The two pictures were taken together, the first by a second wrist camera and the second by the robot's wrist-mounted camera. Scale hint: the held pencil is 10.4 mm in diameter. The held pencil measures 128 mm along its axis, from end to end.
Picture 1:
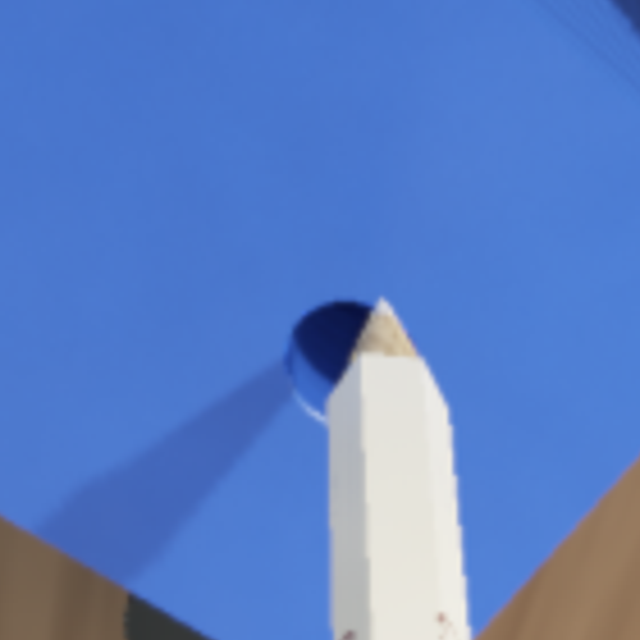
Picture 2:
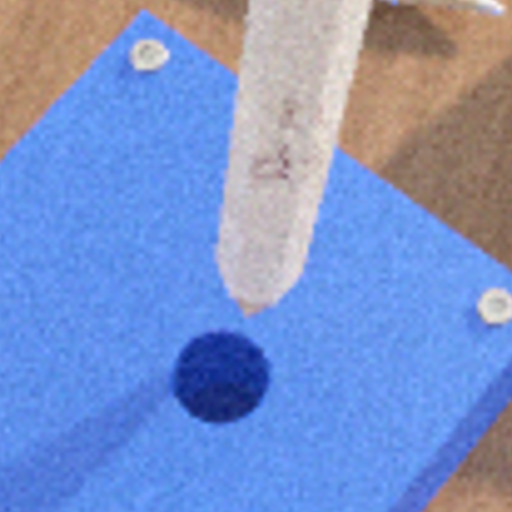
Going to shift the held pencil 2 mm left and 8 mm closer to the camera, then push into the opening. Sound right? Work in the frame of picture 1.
No. That move goes the wrong way. Swing the held pencil's back end 5 deg left, pivoting on its leading end. Move the held pencil 2 mm left and 8 mm farther from the camera. Then guide it straight in.
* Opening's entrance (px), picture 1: [351, 367]
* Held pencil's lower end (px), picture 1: [382, 305]
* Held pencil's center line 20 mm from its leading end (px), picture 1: [389, 429]
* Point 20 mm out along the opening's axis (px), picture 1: [335, 489]
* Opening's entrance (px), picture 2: [219, 376]
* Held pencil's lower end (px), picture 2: [249, 315]
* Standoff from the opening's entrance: 3 mm
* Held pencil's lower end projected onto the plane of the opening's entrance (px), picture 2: [249, 322]
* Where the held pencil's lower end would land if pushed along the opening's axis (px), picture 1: [384, 290]
